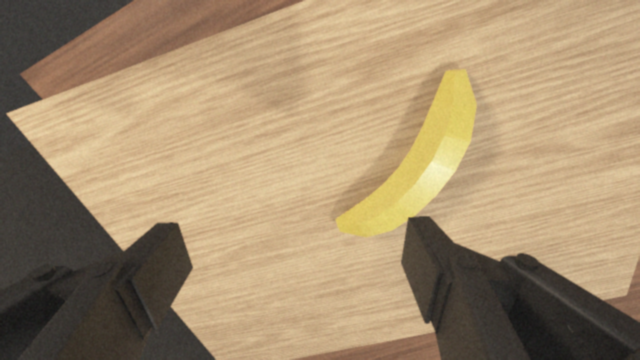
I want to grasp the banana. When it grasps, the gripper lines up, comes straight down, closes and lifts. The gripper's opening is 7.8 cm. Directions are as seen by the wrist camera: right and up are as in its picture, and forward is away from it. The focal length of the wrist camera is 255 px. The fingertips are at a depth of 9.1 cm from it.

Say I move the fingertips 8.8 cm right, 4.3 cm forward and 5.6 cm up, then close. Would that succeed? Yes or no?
No
